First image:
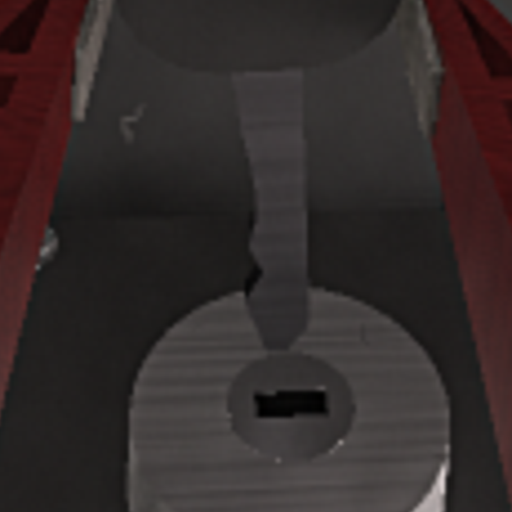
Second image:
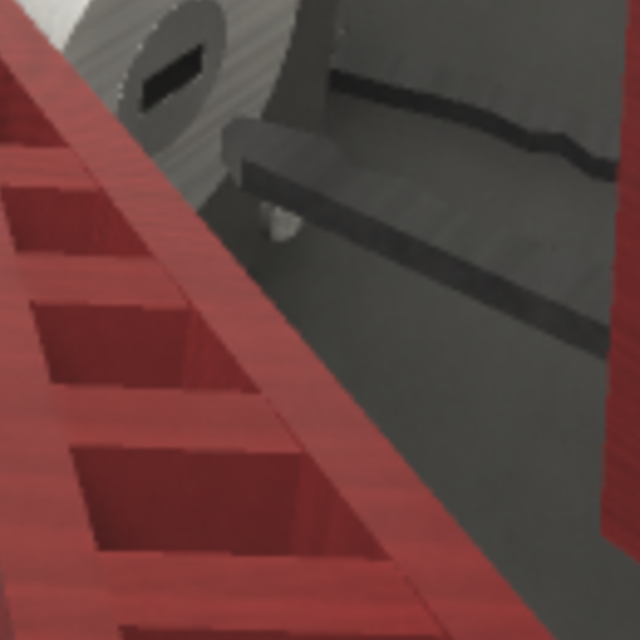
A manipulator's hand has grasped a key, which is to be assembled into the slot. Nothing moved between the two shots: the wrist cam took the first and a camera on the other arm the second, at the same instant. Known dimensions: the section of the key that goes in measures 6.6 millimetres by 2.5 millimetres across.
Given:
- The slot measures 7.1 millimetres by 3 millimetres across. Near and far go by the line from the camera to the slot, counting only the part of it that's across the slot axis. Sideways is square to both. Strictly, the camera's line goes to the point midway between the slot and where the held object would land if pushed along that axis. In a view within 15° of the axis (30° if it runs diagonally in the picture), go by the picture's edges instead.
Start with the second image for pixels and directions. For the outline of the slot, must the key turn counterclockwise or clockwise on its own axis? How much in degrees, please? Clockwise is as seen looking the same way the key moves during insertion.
3° counterclockwise

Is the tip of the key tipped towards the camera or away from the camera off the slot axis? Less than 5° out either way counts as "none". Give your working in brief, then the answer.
If it were straight, the key would be seen about 65° from end-on
It's seen about 66° from end-on
Its tail end leans 66 - 65 = 1° away from the camera, so its tip points towards the camera
=> none

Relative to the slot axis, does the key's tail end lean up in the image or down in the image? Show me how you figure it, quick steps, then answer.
Tip at (228, 136)
20 mm back along its center line: (491, 255)
If it were straight, that would be at (474, 288)
The difference has a component of 36.7 px up in the image
At about 15.61 px/mm, that's 36.7 / 15.61 = 2.4 mm
Its tail end leans asin(2.4 / 20) = 7° that way, so its tip points down in the image
=> Up

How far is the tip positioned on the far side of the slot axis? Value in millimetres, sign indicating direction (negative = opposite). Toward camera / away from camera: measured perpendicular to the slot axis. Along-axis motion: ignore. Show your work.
The second image: tip at (228, 136), slot at (172, 77)
The first image: tip at (276, 340), slot at (291, 404)
Let g be the gap along the axis, d the offset away from the second image's camera, and s the offset downward in the second image
s ≈ 1.5 mm
In the second image it looks 5.3 mm out along the axis: 0.89 g + 0.46 d = 5.3
In the first image it looks -1.9 mm across the axis (right is positive): -0.83 d + 0.56 s = -1.9
Solving: g = 4.2 mm, d = 3.3 mm
=> 3.3
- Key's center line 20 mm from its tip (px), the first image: (269, 172)
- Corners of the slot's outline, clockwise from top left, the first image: (254, 392), (325, 389), (328, 415), (255, 418)
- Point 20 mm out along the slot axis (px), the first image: (303, 224)
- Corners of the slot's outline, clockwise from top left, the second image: (142, 80), (204, 39), (200, 74), (138, 115)
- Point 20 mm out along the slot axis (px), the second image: (412, 223)
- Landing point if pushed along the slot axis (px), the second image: (180, 106)
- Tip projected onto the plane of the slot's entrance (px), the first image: (274, 377)
